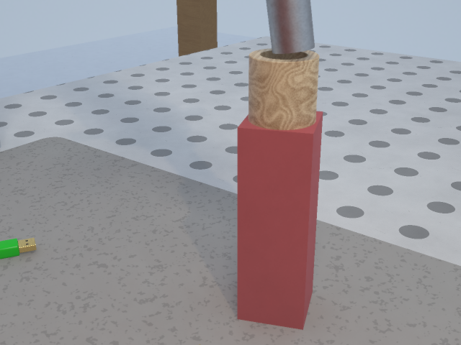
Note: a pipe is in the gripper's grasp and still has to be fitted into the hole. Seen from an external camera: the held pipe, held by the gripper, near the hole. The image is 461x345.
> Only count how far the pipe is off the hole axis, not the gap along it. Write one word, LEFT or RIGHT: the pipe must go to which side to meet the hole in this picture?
LEFT
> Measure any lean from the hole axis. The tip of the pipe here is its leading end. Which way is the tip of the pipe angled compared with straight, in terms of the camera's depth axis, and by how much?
Toward the camera, 3°
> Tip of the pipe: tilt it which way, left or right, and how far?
8° to the left
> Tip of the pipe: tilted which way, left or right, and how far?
8° to the right
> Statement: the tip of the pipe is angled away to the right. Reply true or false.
true
